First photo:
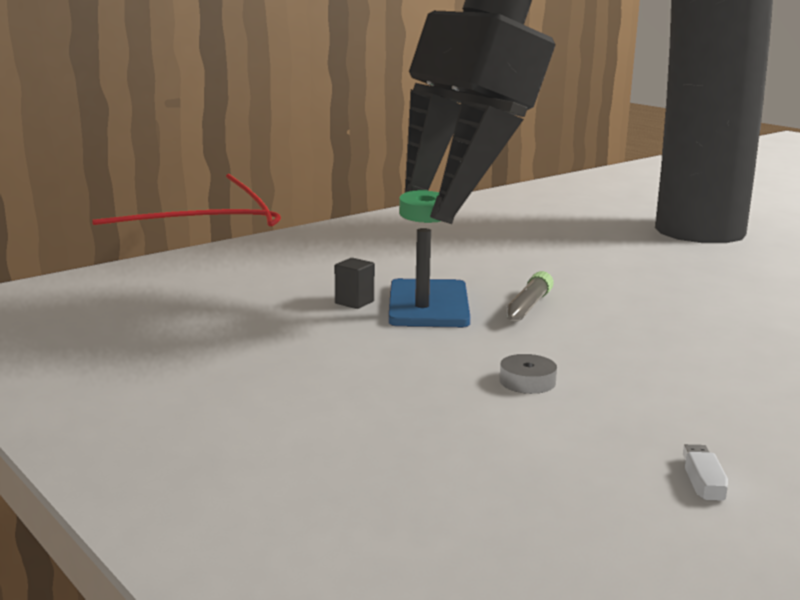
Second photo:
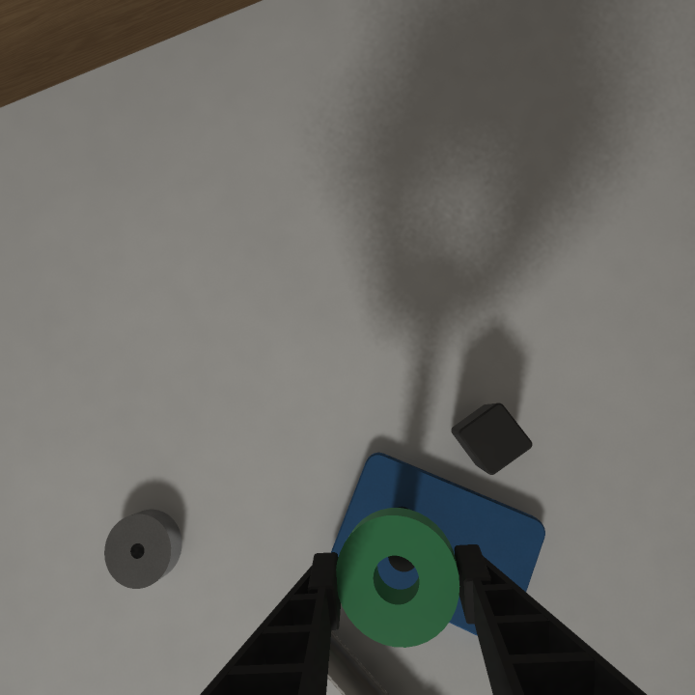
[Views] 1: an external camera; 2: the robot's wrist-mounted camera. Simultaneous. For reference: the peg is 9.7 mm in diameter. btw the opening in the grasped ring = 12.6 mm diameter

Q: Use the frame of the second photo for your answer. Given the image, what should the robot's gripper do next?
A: Tilt the grasped ring's back end 4° right, pivoting on its leading end. Move the grasped ring 1.4 mm right. Then guide it straight on.
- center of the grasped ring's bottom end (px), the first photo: (425, 214)
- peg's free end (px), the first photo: (423, 230)
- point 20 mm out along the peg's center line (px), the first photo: (424, 200)
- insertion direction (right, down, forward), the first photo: [-0.01, 0.94, 0.34]
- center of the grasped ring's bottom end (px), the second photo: (398, 566)
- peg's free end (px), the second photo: (403, 555)
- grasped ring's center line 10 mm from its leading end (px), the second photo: (396, 578)
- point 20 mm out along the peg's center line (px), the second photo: (403, 578)
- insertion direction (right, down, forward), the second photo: [0.11, 0.15, 0.98]
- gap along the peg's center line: 10.8 mm
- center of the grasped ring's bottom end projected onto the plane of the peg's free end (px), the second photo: (398, 555)
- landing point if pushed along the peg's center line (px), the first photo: (424, 230)
